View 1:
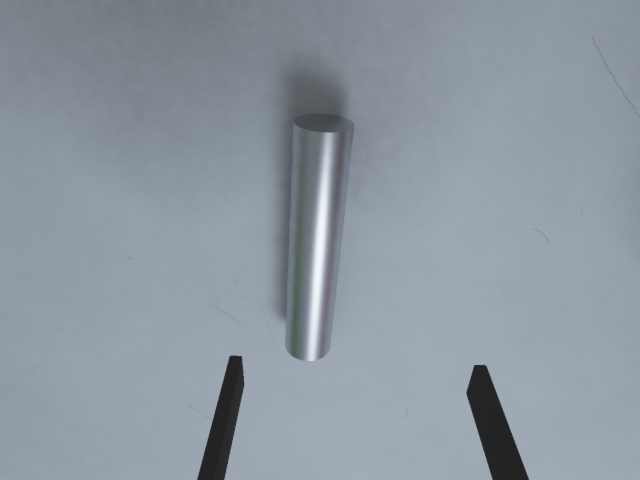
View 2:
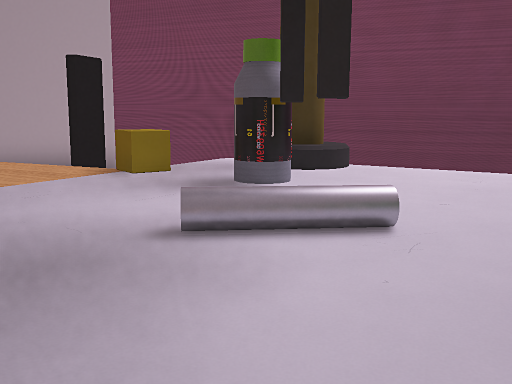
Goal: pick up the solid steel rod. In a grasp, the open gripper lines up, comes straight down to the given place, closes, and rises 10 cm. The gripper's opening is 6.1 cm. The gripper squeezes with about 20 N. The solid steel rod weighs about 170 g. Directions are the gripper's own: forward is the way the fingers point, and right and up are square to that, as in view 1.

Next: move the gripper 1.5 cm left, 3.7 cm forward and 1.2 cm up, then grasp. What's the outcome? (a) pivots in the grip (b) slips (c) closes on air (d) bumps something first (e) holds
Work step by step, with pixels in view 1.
Open fingertips: (215, 253) and (402, 260)
Their height above the table: 1.5 cm
Way in: clear.
The fingers overlap it by 0.2 cm from their tips.
They meet a corner or a slope.
That's too steep for friction to hold.
Answer: b
